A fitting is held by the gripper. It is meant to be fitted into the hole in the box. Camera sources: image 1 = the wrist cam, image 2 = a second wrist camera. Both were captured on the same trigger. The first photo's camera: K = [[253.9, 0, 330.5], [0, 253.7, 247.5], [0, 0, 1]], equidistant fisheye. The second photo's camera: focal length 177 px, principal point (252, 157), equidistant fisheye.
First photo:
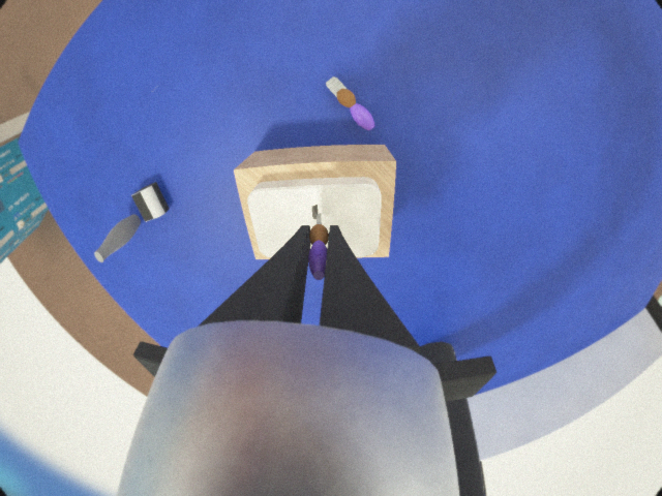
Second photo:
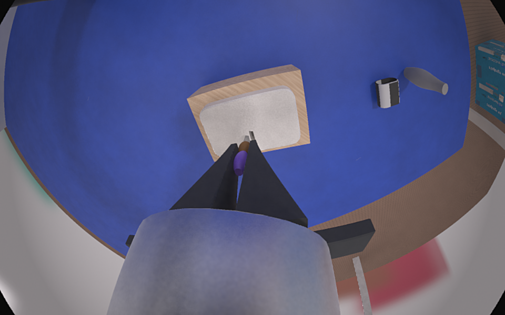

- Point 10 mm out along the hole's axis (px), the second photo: (251, 142)
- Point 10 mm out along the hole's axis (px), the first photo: (313, 222)
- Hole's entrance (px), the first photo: (315, 212)
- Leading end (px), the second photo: (248, 138)
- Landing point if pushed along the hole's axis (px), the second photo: (248, 135)
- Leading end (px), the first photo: (319, 217)
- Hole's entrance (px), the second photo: (252, 136)
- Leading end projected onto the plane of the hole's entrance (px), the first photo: (319, 213)
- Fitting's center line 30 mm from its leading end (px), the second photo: (241, 162)

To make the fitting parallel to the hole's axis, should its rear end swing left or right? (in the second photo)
Right

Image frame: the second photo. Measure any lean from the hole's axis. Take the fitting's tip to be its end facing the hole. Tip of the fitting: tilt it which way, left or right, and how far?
5° to the left

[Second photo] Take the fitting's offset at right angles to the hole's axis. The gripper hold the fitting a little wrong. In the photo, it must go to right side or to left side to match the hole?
Right side

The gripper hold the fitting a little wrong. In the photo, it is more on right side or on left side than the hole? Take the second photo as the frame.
Left side
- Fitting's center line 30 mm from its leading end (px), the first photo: (318, 258)
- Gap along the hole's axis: 4.5 mm
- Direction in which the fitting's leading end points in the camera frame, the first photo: [-0.03, -0.64, 0.76]

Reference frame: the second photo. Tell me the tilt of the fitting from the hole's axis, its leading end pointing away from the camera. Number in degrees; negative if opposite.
3

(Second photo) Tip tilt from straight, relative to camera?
3° away from the camera.
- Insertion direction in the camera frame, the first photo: [0.04, -0.59, 0.81]
